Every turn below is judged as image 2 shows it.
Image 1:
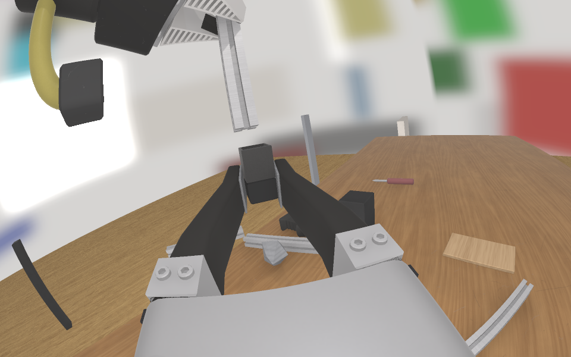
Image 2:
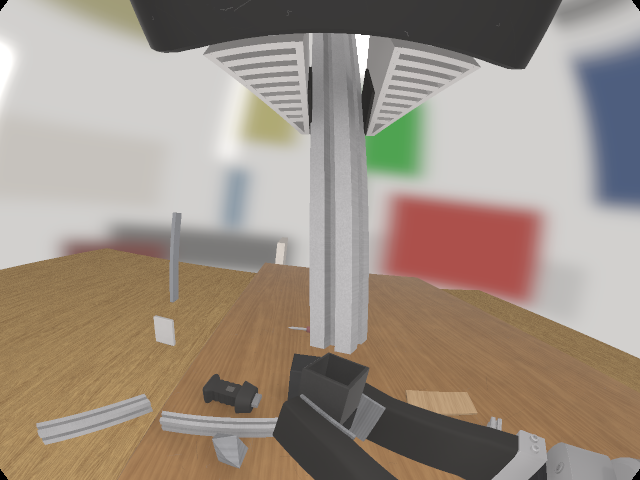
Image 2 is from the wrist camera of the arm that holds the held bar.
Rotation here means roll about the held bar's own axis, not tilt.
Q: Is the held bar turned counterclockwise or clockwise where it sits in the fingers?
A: clockwise
